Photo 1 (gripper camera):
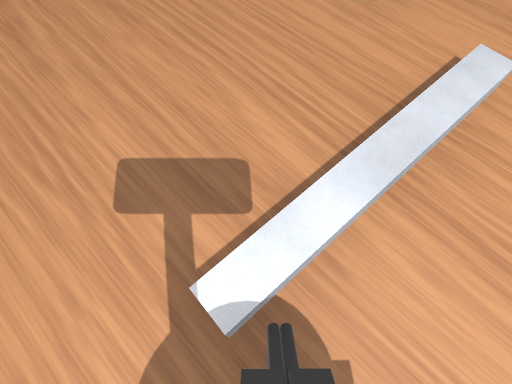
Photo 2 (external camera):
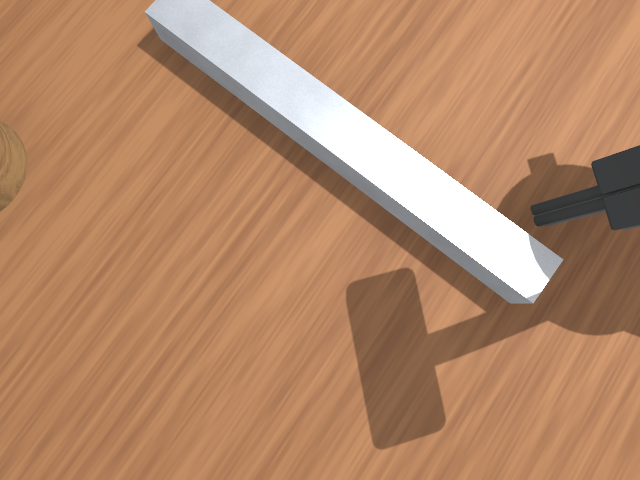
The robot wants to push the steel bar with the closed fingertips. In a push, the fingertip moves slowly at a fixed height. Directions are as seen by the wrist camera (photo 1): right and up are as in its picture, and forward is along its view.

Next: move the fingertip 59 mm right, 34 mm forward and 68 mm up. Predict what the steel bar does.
It slides along with almost no turn.

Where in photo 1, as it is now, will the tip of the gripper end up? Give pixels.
(374, 202)
